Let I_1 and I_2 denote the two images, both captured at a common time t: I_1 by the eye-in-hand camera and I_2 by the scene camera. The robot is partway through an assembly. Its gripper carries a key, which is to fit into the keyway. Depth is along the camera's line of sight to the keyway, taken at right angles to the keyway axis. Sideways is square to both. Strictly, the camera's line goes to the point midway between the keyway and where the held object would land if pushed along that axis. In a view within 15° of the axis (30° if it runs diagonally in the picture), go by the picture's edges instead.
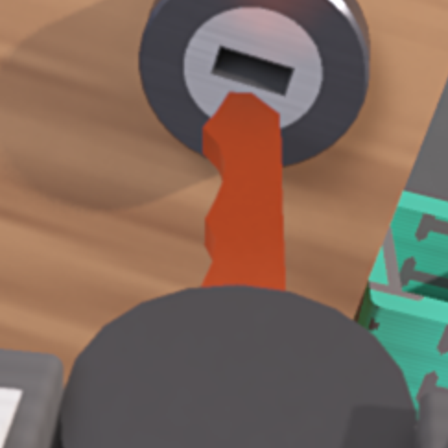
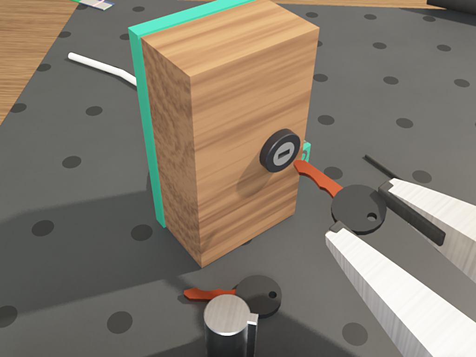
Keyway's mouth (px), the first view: [252, 70]
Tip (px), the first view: [239, 104]
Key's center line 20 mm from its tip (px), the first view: [238, 260]
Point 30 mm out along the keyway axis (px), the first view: [216, 261]
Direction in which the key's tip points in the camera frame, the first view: [0.03, -0.46, 0.89]
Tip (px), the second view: [294, 162]
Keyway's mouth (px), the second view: [283, 153]
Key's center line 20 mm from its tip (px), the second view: [329, 187]
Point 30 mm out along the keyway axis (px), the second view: [330, 191]
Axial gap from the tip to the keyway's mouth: 8.1 mm
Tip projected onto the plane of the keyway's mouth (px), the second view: [282, 153]
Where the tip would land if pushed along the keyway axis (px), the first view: [248, 61]

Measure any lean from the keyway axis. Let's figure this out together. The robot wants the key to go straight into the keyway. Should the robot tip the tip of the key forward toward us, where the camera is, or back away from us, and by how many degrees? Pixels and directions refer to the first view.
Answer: Back away from us, 5 degrees.

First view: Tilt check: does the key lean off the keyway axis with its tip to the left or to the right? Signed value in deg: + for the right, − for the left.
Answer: -6

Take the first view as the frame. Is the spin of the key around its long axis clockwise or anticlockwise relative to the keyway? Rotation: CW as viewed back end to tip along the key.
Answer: Anticlockwise

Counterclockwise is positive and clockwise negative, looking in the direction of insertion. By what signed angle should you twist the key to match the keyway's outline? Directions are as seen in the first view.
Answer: -14°

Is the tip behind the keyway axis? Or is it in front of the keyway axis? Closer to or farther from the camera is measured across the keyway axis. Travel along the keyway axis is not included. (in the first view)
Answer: In front

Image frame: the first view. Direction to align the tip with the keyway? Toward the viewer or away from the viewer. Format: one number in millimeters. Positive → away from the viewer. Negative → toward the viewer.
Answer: 0.8
